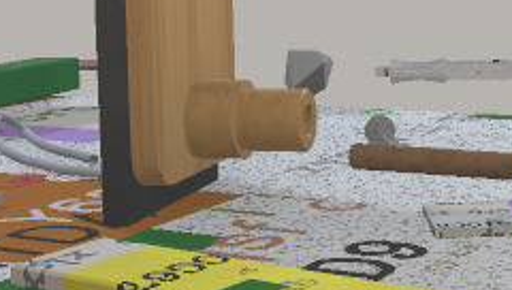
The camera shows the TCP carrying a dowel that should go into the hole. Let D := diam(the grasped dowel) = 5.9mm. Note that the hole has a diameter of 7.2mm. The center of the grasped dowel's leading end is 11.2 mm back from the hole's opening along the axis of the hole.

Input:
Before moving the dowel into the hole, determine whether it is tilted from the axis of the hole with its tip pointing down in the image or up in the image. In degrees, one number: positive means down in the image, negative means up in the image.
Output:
-2

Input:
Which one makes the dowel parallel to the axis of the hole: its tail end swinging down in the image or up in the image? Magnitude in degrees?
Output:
Up, 2 degrees

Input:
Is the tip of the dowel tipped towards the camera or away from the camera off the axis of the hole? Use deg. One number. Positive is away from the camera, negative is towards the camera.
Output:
3

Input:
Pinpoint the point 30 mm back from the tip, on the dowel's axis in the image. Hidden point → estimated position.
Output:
(483, 164)

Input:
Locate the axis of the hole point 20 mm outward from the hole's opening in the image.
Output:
(392, 121)

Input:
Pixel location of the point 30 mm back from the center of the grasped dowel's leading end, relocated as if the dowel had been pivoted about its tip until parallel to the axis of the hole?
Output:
(484, 159)

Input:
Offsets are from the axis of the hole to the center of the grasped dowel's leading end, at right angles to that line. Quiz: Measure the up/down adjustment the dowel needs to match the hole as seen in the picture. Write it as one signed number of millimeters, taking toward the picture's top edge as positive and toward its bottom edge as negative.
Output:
+8 mm

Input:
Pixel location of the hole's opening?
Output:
(308, 120)

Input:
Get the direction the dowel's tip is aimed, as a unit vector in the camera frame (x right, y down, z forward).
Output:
[-0.95, -0.03, 0.31]

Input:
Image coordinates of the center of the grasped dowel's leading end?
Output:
(351, 155)
